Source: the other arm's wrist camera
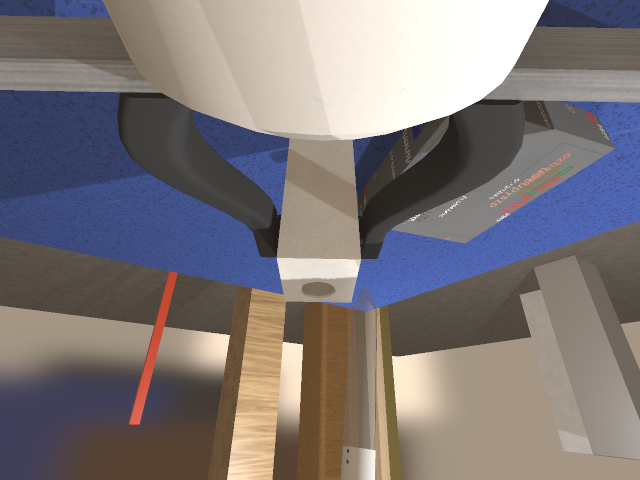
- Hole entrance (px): (317, 290)
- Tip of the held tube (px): (365, 289)
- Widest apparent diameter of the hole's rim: 33 px
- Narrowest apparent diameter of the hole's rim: 14 px
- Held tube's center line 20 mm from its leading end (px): (362, 351)
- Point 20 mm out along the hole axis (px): (316, 347)
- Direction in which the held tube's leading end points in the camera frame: [0.12, -0.82, 0.56]
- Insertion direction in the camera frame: [0.01, -0.82, 0.57]
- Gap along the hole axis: 0.3 cm
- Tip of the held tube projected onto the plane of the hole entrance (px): (364, 281)

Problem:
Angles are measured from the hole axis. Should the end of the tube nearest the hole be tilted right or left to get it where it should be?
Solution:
left

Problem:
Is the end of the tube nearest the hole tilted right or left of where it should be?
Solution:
right

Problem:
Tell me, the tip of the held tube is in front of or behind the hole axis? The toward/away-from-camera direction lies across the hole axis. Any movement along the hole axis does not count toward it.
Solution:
In front

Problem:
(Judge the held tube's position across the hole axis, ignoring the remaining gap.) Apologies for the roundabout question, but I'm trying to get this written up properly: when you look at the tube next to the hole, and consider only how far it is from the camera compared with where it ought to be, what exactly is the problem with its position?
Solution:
It's too close to the camera
